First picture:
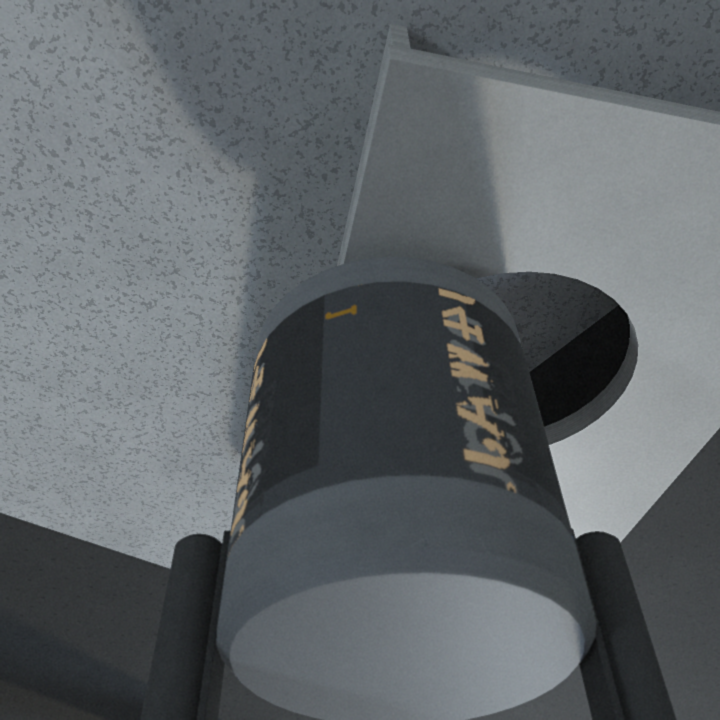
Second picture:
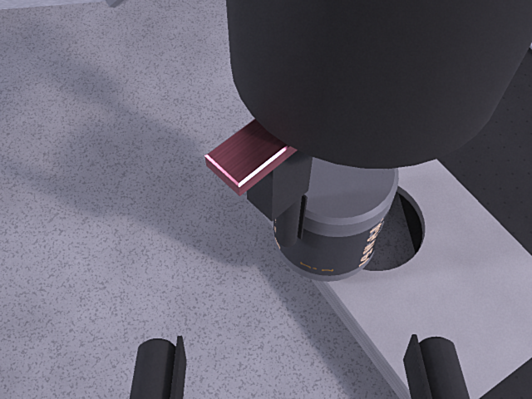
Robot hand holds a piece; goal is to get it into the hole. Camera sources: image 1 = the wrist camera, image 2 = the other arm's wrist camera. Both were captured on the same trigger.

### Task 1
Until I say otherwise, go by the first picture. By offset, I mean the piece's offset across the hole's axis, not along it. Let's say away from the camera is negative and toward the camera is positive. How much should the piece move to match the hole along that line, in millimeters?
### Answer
-14.9 mm

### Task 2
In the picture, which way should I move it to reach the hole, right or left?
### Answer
right
